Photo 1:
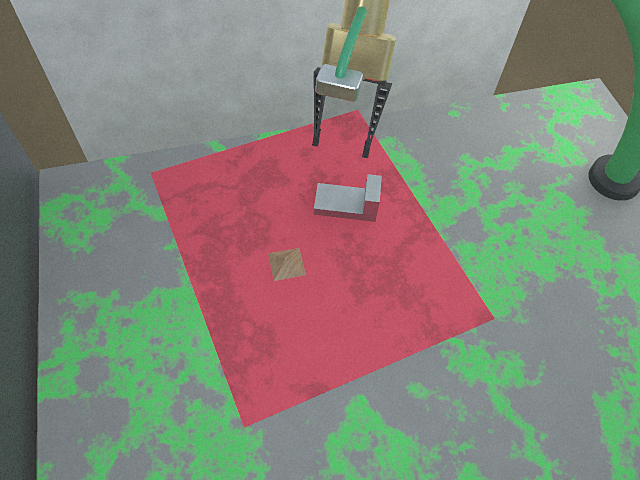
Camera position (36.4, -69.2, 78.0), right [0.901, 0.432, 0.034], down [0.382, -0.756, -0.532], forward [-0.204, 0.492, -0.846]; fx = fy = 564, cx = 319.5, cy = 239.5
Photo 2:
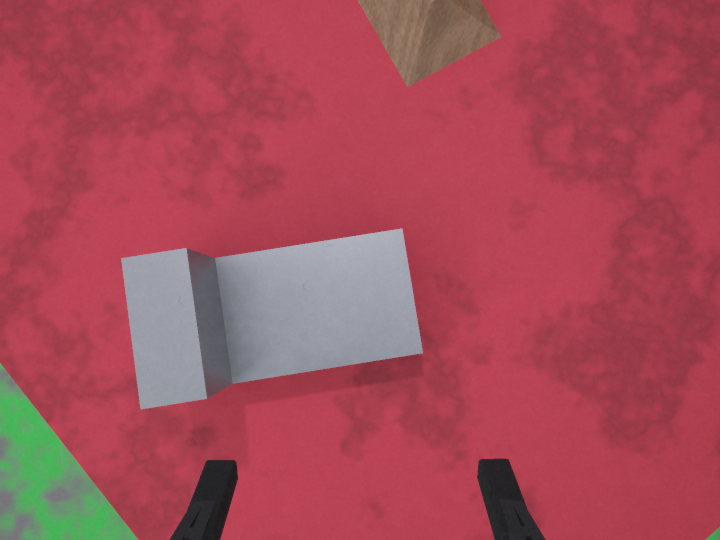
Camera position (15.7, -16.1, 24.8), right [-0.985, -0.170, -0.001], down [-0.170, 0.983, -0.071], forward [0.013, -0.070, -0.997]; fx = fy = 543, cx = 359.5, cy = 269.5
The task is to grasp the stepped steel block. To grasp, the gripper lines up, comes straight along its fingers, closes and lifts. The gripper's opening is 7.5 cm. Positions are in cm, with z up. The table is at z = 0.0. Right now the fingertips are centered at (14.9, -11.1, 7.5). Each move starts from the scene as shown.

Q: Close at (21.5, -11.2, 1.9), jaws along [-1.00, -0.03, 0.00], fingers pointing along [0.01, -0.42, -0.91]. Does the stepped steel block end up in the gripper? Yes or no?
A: No

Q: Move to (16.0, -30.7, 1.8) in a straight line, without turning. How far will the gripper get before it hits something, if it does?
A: All the way
